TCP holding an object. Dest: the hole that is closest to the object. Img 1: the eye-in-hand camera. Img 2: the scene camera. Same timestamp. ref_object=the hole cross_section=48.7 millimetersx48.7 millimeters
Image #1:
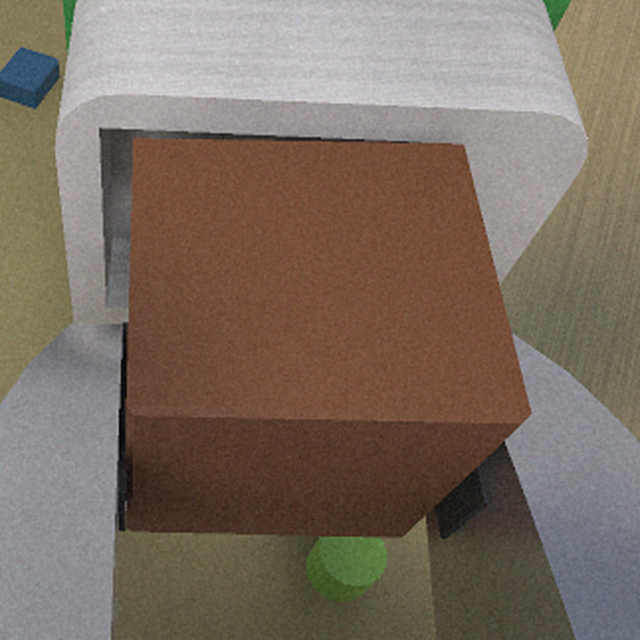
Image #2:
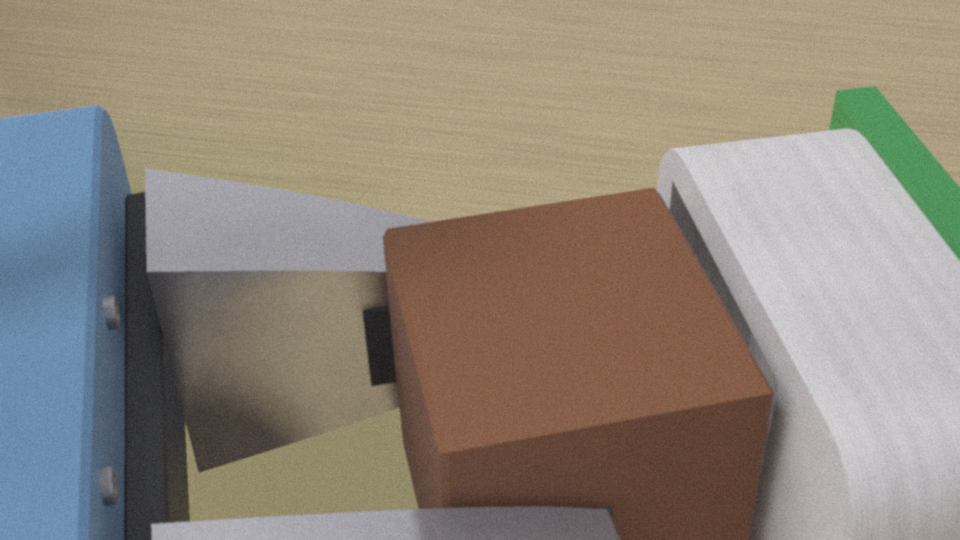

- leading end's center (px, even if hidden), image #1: (270, 239)
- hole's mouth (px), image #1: (239, 238)
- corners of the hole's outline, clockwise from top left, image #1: (99, 127), (422, 142), (343, 320), (106, 308)
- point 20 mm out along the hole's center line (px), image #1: (240, 333)
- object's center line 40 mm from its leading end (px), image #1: (288, 455)
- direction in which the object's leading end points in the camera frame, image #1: [0.02, -0.88, 0.48]
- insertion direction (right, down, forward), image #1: [0.06, -0.87, 0.49]
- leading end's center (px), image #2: (698, 396)
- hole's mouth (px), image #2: (704, 387)
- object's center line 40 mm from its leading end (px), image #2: (449, 441)
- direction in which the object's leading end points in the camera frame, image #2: [0.98, -0.16, 0.15]
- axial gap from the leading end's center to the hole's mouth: 2.9 mm
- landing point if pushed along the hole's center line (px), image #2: (716, 393)
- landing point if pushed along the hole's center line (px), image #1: (270, 227)

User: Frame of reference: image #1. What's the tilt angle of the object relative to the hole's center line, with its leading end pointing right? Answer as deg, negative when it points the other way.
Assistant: -2

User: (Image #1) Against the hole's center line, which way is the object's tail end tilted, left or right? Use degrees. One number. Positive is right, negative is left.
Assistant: +2

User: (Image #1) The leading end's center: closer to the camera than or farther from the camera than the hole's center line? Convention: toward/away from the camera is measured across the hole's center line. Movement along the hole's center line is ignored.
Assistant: closer

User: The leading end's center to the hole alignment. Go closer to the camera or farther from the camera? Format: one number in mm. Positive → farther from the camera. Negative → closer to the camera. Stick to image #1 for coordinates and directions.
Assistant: +2.6

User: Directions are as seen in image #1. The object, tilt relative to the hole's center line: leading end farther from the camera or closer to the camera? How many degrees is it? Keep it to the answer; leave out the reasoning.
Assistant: closer, 1°

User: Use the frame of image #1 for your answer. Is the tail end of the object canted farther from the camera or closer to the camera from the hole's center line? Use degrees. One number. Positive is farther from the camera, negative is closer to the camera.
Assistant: +1

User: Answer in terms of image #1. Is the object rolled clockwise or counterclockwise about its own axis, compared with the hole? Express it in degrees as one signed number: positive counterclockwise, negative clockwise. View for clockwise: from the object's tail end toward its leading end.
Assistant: 0
